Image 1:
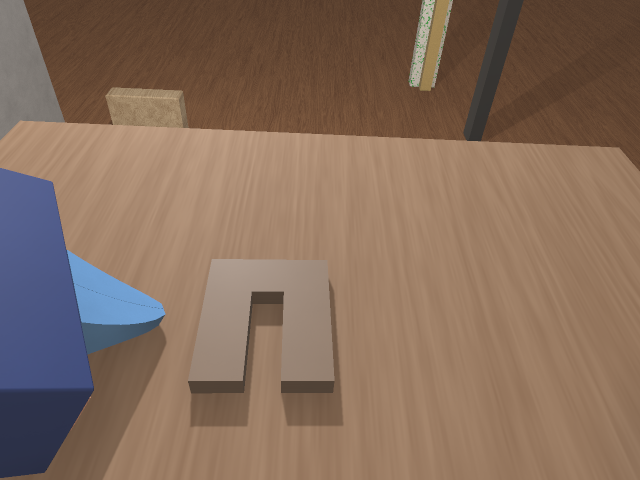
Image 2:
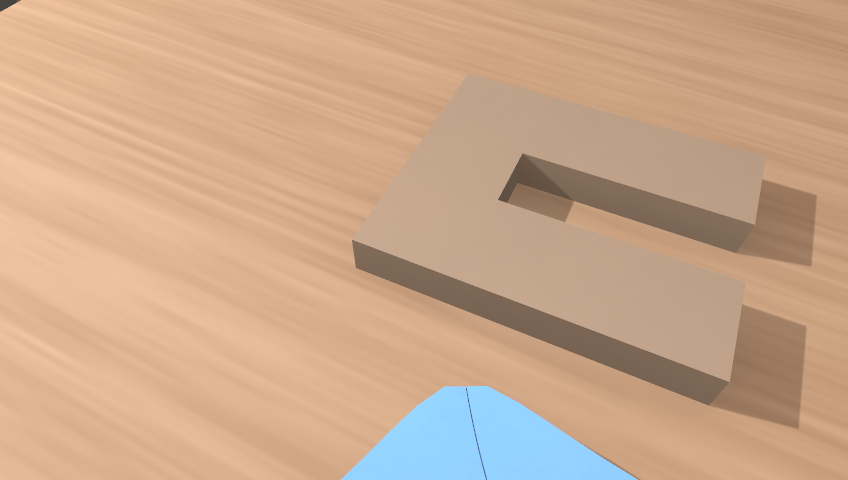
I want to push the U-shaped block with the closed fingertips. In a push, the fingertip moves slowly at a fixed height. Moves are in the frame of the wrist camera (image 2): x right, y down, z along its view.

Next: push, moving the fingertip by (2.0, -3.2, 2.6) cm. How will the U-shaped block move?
It slides along with almost no turn.

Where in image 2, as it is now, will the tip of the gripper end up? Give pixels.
(536, 251)

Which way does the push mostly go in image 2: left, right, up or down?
up

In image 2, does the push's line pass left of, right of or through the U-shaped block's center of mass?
Through it

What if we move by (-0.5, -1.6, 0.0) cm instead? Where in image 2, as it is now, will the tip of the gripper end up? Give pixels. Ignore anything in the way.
(444, 327)
